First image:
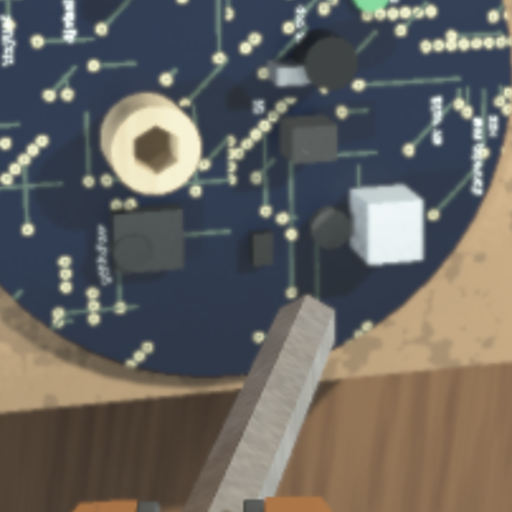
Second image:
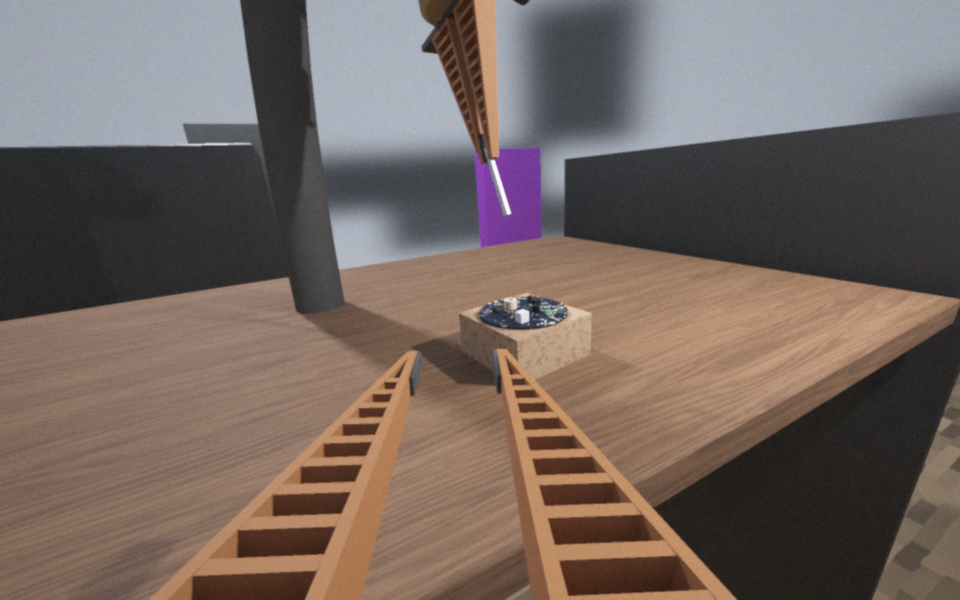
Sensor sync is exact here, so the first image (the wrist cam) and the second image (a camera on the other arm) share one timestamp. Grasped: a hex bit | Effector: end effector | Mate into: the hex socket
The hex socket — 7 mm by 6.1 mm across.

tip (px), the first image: [307, 323]

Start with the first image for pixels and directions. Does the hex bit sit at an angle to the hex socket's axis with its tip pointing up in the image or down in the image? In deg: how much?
up, 1.0°

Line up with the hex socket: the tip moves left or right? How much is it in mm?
0 mm
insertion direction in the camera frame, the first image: [-0.27, -0.25, 0.93]

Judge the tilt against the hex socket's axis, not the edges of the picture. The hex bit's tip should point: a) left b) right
a

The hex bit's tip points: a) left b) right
b

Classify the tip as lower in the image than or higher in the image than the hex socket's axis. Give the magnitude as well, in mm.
higher, 1 mm
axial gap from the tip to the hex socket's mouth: 78 mm
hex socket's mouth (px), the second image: [510, 299]
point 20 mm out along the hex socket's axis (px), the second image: [509, 279]
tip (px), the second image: [507, 215]
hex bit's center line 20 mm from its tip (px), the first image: [276, 396]
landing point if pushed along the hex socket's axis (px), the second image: [510, 299]

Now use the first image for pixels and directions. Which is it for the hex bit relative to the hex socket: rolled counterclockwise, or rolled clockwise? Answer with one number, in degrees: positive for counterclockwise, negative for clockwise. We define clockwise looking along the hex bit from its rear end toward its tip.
0.6
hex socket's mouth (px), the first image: [156, 150]
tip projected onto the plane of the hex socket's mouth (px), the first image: [156, 144]

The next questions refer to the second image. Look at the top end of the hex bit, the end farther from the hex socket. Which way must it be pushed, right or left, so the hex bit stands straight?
Right

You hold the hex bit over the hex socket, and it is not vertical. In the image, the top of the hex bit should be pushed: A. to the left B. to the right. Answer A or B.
B
